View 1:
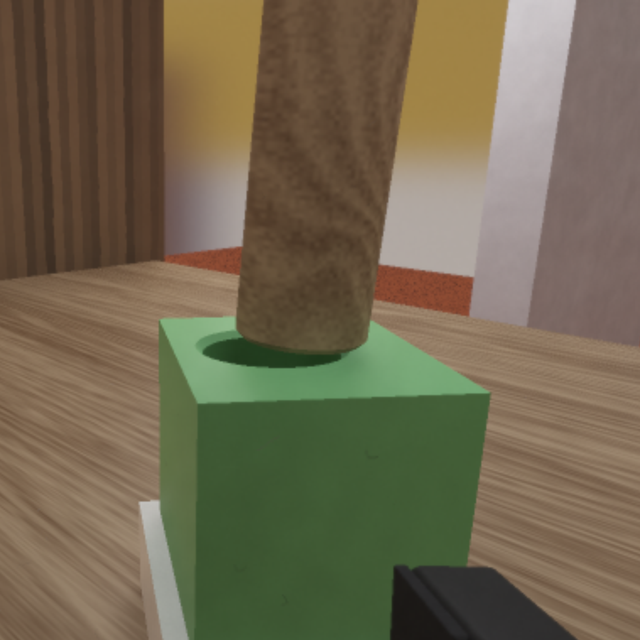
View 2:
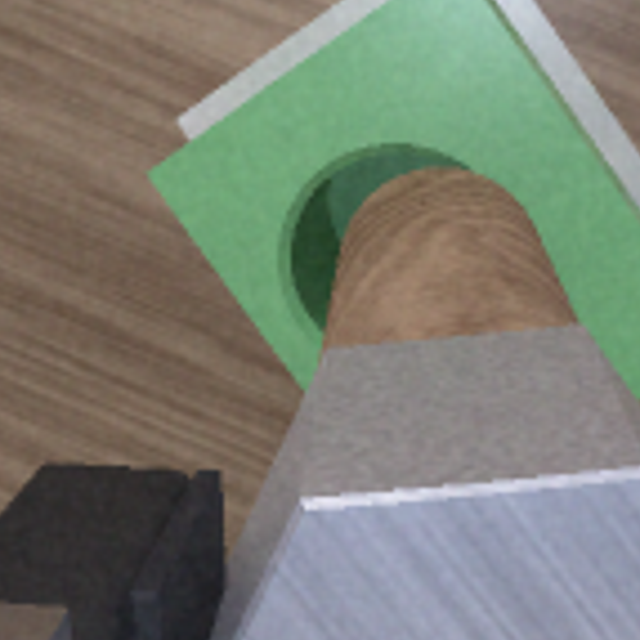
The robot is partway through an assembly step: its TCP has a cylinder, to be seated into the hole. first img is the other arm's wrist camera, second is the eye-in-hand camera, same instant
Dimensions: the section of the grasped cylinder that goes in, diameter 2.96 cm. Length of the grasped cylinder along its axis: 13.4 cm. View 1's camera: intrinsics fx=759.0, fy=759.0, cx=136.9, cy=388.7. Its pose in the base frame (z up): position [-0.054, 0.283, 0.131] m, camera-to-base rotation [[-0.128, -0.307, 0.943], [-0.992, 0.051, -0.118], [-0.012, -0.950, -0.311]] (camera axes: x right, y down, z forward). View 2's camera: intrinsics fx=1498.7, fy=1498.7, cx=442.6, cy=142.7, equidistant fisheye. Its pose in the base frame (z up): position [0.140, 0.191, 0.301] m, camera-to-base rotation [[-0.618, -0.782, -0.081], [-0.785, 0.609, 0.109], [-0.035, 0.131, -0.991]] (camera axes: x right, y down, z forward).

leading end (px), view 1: [299, 337]
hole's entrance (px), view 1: [271, 346]
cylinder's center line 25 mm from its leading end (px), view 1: [312, 226]
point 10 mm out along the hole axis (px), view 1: [273, 304]
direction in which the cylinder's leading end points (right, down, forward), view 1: [-0.04, 0.94, 0.34]
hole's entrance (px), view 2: [396, 262]
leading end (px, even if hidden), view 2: [441, 266]
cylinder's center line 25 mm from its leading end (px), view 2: [446, 307]
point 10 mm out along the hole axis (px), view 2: [391, 277]
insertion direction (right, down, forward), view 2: [0.04, -0.13, 0.99]
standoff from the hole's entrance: 0.0030 m
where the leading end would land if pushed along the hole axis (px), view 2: [441, 261]
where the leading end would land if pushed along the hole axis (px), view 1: [298, 349]

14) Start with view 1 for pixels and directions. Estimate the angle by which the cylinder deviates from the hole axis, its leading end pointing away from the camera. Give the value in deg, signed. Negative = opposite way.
1.4

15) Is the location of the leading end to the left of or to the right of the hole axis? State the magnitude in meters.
0.0063 m right

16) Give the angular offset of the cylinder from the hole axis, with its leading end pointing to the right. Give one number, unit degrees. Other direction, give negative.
-3.3
